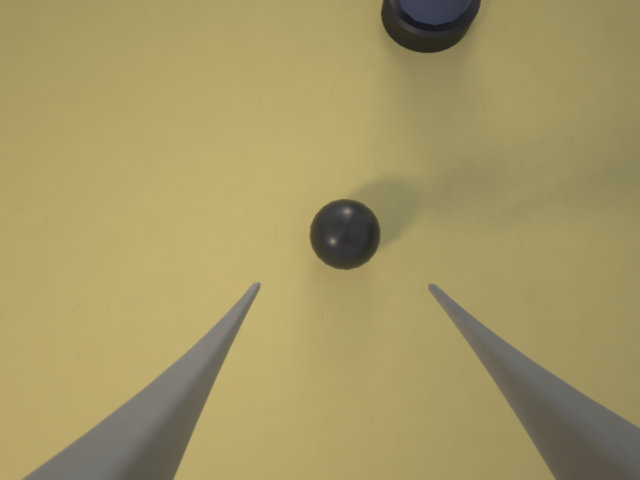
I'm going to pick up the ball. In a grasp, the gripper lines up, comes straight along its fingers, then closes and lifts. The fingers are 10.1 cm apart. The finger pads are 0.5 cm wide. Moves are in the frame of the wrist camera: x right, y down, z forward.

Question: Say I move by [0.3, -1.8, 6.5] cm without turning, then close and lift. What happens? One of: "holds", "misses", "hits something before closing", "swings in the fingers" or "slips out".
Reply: slips out

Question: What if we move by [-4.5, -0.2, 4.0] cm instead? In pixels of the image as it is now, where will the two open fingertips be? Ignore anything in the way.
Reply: [212, 273] and [346, 275]

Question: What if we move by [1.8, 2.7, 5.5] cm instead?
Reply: [297, 307] and [422, 308]

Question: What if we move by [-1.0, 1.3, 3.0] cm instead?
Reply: [255, 296] and [396, 297]

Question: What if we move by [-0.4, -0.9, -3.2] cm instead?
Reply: [236, 277] and [446, 279]

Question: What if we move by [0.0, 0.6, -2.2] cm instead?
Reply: [250, 303] and [446, 305]

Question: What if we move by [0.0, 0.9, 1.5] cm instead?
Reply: [265, 295] and [418, 296]

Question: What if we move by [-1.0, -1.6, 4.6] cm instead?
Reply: [260, 254] and [390, 255]

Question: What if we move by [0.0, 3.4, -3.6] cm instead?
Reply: [243, 368] and [460, 372]
